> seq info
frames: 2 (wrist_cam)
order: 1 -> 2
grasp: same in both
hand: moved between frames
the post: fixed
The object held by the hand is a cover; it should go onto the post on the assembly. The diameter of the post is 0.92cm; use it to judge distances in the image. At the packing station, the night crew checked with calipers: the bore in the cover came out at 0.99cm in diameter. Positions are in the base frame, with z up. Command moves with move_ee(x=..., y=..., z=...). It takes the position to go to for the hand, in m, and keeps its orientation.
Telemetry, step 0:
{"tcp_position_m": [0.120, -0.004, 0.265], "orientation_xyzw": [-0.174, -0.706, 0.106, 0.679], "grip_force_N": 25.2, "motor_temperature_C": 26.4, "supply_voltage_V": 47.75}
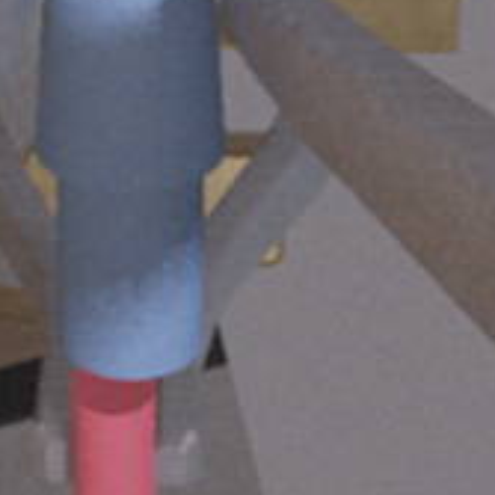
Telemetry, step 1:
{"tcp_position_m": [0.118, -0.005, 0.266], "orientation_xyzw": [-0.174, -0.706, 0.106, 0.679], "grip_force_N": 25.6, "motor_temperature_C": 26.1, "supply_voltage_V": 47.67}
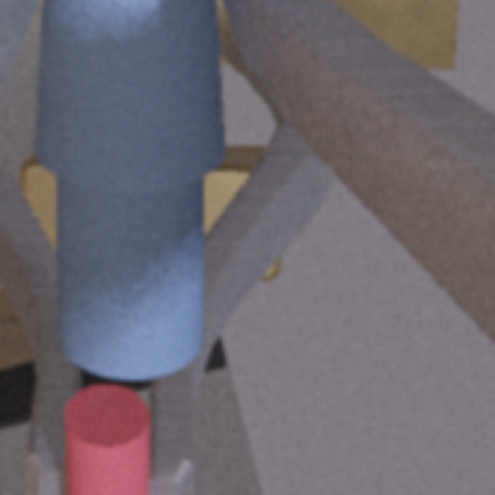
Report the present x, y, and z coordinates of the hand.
[0.118, -0.005, 0.266]
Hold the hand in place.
move_ee(x=0.118, y=-0.005, z=0.266)
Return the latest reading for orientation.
[-0.174, -0.706, 0.106, 0.679]
